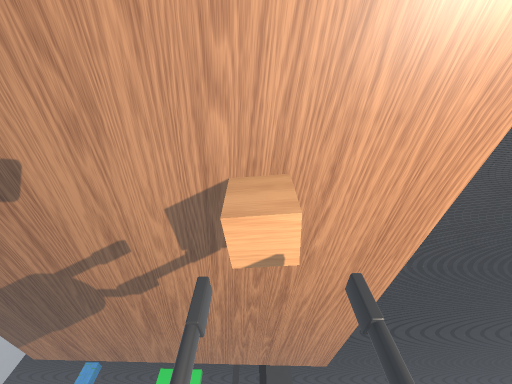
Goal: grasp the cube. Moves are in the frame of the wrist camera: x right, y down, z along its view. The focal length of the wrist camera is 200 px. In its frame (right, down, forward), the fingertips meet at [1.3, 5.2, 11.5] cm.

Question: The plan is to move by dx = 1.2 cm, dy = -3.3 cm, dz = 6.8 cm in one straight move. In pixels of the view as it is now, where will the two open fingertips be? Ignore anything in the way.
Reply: [240, 213] and [326, 211]

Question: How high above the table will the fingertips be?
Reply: 1.0 cm

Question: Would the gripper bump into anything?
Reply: Yes.
